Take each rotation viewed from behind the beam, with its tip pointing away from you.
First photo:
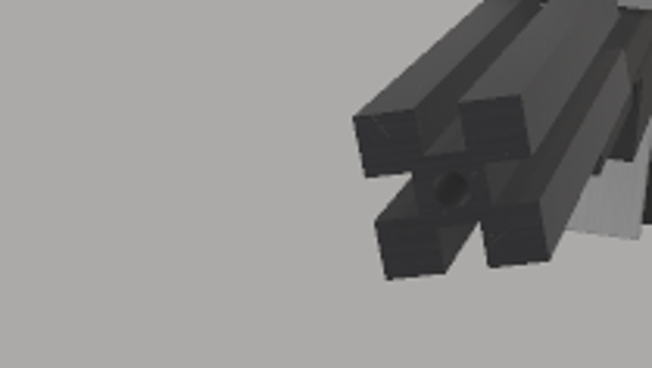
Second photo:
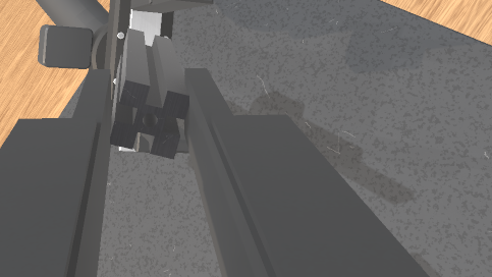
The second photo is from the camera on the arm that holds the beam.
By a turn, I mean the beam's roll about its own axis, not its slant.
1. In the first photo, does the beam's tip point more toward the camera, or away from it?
toward

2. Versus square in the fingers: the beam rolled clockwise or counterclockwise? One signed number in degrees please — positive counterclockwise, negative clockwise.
-15
